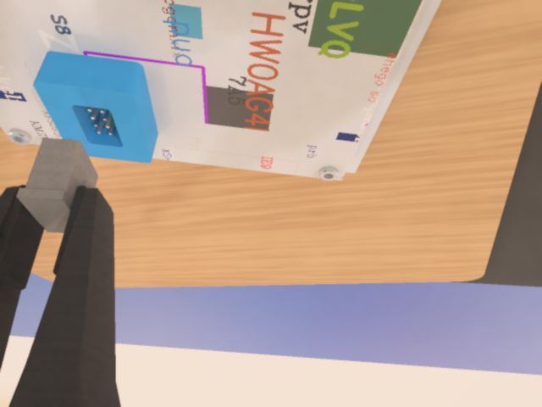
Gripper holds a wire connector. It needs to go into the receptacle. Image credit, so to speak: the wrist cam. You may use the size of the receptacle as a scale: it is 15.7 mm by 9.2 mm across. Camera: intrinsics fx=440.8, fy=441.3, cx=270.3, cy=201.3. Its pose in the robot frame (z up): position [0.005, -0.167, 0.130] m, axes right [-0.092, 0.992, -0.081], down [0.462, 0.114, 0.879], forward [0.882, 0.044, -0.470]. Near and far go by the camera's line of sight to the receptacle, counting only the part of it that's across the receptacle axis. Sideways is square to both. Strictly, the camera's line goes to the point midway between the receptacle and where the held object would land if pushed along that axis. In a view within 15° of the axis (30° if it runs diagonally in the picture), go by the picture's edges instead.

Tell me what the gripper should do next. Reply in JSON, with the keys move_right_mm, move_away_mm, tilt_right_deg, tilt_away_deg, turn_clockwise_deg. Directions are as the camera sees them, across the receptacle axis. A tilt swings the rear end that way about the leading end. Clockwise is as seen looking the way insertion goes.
{"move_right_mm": 3.4, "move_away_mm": 1.1, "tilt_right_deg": -2, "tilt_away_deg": 3, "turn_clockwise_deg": 2}
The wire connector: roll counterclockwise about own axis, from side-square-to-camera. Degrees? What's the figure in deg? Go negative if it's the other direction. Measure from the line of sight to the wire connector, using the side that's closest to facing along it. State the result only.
26
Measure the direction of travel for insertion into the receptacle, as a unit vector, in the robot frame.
[0.00, 0.00, -1.00]
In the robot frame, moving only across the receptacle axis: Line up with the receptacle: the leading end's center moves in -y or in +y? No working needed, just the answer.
+y
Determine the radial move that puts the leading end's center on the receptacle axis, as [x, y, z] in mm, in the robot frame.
[2.4, 2.6, 0.0]
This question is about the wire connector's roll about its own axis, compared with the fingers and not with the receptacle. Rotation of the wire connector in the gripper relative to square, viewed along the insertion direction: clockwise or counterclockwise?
Clockwise
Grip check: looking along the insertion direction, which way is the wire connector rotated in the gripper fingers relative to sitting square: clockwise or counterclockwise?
Clockwise
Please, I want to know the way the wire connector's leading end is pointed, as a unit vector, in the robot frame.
[0.03, -0.05, -1.00]
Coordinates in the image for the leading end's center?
[72, 157]
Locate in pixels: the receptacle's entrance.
[98, 127]
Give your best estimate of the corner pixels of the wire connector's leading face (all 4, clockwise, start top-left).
[41, 136], [81, 139], [99, 176], [64, 174]
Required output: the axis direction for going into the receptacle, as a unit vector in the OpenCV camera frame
[0.08, -0.88, 0.47]
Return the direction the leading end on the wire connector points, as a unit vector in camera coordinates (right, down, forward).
[0.03, -0.87, 0.50]
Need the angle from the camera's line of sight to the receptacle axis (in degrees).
57°
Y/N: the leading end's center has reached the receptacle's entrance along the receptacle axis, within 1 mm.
no
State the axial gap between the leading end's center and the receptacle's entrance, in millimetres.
11.2 mm
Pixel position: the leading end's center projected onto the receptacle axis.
[86, 164]
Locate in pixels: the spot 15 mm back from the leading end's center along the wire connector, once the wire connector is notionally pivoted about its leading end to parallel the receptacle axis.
[52, 215]
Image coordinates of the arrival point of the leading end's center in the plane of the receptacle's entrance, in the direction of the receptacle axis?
[85, 120]
